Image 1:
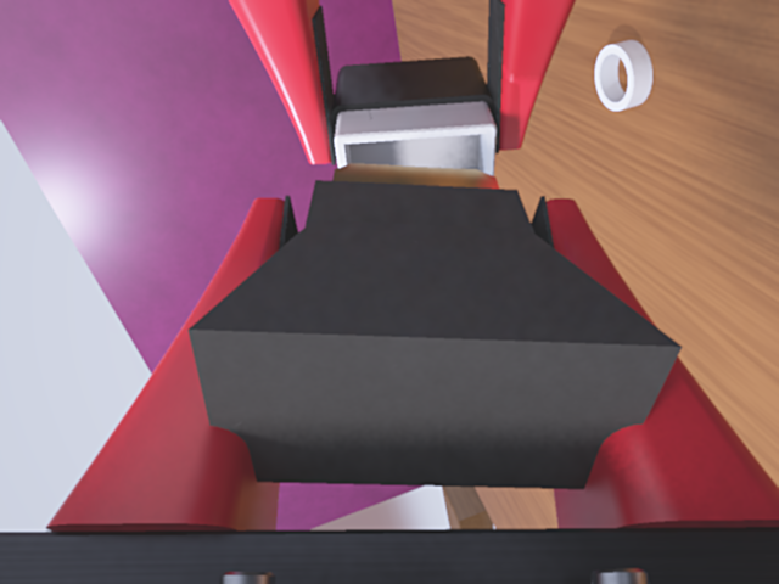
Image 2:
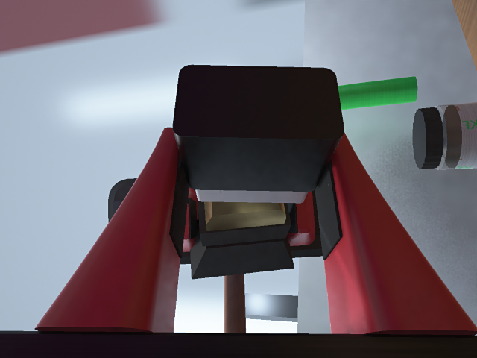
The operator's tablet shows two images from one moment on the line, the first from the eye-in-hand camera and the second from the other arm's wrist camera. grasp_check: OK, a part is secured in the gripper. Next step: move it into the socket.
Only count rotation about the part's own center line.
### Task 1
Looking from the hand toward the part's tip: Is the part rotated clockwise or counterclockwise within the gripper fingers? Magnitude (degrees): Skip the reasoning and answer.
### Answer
Clockwise, 3°
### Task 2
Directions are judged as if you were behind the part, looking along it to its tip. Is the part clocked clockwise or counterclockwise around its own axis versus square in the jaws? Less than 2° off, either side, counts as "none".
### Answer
Clockwise
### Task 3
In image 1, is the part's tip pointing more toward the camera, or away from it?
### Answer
Away
